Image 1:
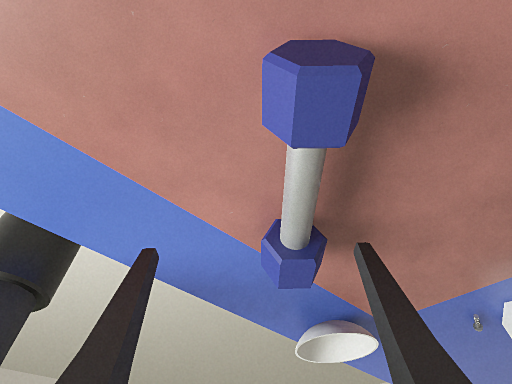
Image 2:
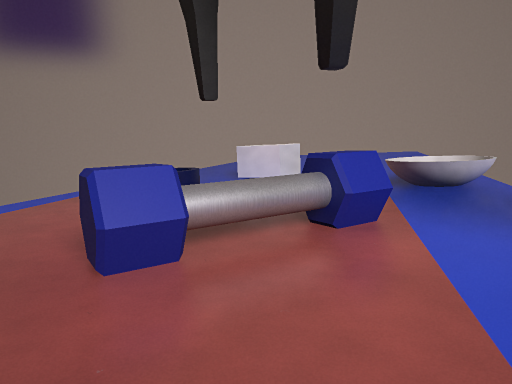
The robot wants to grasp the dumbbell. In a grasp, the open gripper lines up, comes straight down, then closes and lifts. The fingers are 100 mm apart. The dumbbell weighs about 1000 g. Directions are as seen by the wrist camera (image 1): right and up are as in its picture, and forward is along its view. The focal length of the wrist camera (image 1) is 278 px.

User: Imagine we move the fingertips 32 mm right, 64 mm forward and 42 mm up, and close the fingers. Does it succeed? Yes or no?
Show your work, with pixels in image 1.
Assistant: Open fingertips: [231, 175] and [367, 172]
Their height above the table: 7 mm
Way in: clear.
The fingers overlap it by 29 mm from their tips.
Width at the pads: 23 mm
Once gripped, the pads press on it head-on.
Weight: about 1000 g
Center of mass: [300, 192], 3 mm horizontally from the middle of where it's gripped
The pads can hold that.
Answer: Yes
